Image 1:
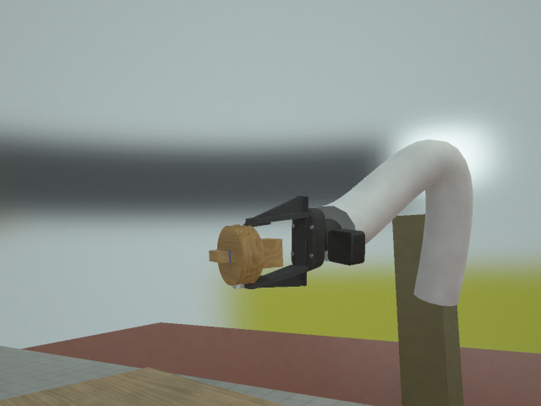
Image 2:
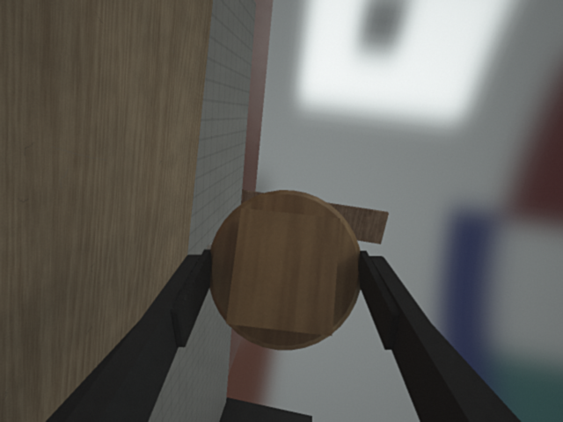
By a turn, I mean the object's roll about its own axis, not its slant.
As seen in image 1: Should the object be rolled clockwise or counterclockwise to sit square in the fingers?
clockwise
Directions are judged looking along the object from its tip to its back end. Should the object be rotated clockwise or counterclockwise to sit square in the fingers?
clockwise
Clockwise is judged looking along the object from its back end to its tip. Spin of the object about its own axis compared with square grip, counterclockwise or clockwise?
clockwise
